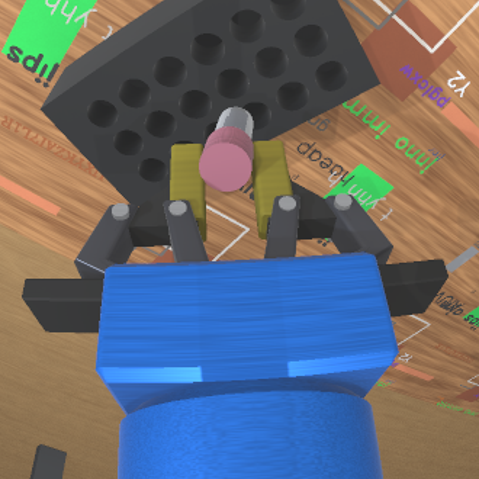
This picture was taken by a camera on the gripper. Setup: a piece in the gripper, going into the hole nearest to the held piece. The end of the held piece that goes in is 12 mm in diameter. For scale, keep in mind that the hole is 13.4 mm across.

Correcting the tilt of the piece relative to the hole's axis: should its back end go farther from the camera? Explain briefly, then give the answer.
If it were straight, the piece would be seen about 32° from end-on
It's seen about 18° from end-on
Its back end leans 32 - 18 = 14° closer to the camera, so its leading end points farther from the camera
Answer: yes
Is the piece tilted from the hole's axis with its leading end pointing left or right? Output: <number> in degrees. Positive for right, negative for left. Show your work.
Leading end at x=236, y=122
30 mm back along its center line: x=228, y=154
If it were straight, that would be at x=237, y=177
The difference has a component of 8.7 px left
At about 3.42 px/mm, that's 8.7 / 3.42 = 2.5 mm
Its back end leans asin(2.5 / 30) = 5° that way, so its leading end points right
Answer: 5
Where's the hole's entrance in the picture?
x=232, y=83
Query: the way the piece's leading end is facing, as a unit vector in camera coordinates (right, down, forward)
[0.13, -0.39, 0.91]
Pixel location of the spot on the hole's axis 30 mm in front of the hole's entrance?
x=233, y=124
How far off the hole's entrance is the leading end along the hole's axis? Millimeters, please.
28.0 mm
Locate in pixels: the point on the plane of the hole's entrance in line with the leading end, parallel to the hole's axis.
x=235, y=84
